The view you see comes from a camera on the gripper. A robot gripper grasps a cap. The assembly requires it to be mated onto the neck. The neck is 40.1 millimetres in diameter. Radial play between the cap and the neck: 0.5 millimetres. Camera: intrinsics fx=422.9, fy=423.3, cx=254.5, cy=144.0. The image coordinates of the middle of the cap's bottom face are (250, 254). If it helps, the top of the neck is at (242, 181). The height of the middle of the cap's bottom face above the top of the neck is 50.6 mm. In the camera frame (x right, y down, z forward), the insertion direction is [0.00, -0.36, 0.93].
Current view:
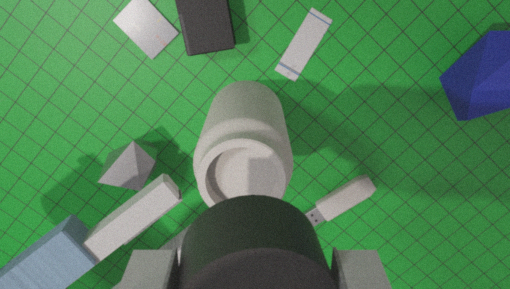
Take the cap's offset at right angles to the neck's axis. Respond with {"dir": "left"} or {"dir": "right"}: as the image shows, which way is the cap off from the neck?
{"dir": "right"}

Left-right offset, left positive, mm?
-4.1 mm

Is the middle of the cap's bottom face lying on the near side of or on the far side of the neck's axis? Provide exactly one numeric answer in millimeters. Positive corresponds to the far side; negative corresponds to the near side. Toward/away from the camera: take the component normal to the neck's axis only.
+1.8

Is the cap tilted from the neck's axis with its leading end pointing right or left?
Left

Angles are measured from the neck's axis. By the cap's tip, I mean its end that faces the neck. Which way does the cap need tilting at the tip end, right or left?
Right
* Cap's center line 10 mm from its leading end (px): (252, 274)
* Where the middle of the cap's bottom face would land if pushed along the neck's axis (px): (251, 185)
